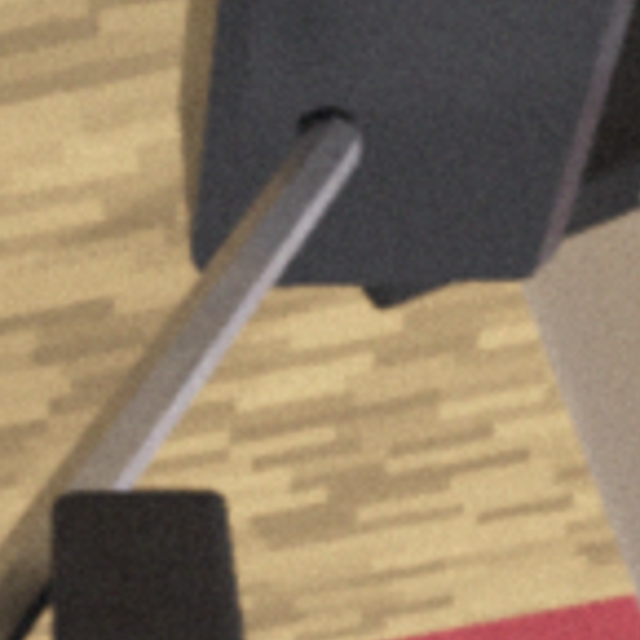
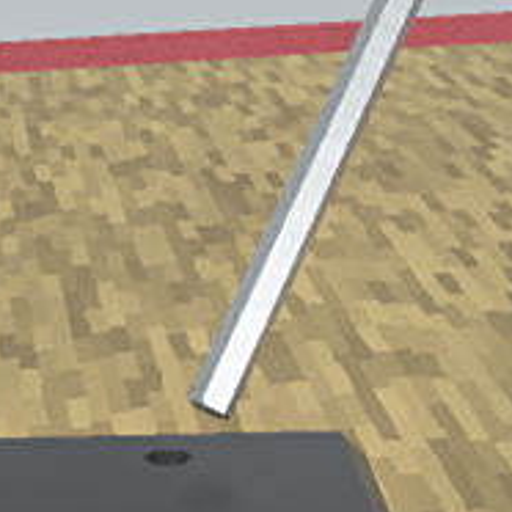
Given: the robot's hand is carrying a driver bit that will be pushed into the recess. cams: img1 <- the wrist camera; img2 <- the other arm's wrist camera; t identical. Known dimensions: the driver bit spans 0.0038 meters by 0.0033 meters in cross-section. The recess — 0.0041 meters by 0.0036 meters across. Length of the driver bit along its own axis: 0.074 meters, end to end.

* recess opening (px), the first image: (325, 123)
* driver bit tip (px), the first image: (336, 141)
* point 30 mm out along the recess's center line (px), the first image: (374, 517)
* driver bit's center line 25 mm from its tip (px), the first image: (214, 309)
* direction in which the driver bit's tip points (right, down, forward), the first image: [0.42, -0.43, 0.80]
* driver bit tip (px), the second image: (208, 411)
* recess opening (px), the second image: (168, 457)
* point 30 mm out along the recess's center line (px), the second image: (162, 80)
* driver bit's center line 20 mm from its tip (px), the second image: (310, 189)
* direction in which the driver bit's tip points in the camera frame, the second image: [-0.42, 0.90, -0.13]
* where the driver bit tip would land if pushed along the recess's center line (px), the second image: (208, 456)
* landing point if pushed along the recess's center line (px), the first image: (330, 94)
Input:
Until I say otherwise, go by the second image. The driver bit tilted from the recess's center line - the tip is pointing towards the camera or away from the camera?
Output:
towards
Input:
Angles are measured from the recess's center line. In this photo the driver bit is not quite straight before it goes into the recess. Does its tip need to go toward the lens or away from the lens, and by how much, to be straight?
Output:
Away from the lens, 28°
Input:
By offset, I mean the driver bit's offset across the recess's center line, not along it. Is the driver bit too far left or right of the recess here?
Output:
right
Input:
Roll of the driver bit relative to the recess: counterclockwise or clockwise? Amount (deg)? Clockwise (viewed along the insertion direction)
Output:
2° counterclockwise
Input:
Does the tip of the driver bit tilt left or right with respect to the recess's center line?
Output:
left
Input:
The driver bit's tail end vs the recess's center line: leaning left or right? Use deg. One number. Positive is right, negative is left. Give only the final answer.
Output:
+25
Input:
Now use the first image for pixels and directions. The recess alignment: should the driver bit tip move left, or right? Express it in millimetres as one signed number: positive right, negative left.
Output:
-0.5
